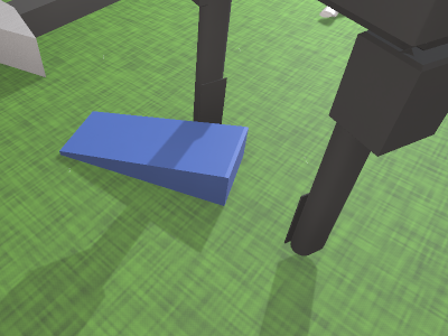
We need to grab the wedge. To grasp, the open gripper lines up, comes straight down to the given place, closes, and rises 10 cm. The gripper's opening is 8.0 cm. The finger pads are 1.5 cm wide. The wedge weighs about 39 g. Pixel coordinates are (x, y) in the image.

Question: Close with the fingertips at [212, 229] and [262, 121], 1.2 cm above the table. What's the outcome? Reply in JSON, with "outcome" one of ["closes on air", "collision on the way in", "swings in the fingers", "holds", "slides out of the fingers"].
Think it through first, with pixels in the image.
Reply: Way in: clear.
The fingers overlap it by 0.9 cm from their tips.
Width at the pads: 3.7 cm
Once gripped, the pads press on it head-on.
Weight: about 39 g
Center of mass: [171, 151], 3.5 cm horizontally from the middle of where it's gripped
The pads can hold that.
Answer: {"outcome": "holds"}
